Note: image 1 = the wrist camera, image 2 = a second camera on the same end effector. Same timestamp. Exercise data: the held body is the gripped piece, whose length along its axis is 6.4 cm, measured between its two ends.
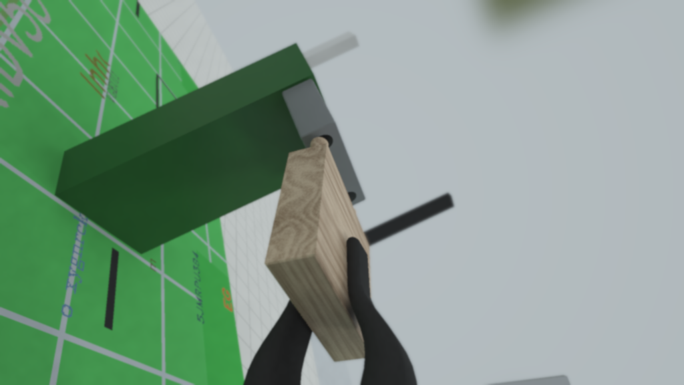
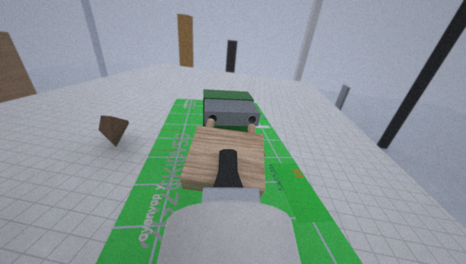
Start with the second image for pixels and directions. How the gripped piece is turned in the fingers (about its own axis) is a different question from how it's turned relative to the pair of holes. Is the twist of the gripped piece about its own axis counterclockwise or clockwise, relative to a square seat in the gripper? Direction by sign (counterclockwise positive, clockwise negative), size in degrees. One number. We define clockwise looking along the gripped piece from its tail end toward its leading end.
-3.0
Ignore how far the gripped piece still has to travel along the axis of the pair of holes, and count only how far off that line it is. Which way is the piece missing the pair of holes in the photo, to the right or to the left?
It's missing it to the left.
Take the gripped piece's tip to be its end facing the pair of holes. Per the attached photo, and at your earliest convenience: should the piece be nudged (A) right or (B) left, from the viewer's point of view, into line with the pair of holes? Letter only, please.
A
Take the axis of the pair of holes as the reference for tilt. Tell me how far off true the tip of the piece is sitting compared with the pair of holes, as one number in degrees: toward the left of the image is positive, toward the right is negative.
-17.3°
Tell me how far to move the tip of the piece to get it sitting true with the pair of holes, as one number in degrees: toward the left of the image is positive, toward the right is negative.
17.3°
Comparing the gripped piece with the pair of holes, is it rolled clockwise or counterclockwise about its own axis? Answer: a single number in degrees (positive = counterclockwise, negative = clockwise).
0.2
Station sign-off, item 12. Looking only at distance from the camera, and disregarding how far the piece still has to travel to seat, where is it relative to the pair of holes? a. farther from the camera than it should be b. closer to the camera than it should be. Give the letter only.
a
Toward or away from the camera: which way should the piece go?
Toward the camera
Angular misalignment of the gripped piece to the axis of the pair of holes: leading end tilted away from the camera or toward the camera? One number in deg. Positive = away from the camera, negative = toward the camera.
-12.7
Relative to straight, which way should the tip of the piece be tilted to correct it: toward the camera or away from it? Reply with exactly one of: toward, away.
away
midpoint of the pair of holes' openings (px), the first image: (337,172)
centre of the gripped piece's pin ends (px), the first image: (335,179)
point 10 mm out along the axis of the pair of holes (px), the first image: (344,188)
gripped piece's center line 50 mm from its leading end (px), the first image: (328,278)
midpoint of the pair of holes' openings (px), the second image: (232,119)
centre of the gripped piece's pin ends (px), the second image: (231,123)
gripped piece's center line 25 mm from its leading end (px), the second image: (228,144)
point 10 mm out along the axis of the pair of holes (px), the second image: (234,124)
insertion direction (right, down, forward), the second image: [-0.14, -0.50, 0.85]
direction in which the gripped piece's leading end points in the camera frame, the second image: [0.09, -0.72, 0.68]
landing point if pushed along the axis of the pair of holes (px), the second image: (230,121)
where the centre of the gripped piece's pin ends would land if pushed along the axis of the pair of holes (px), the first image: (331,172)
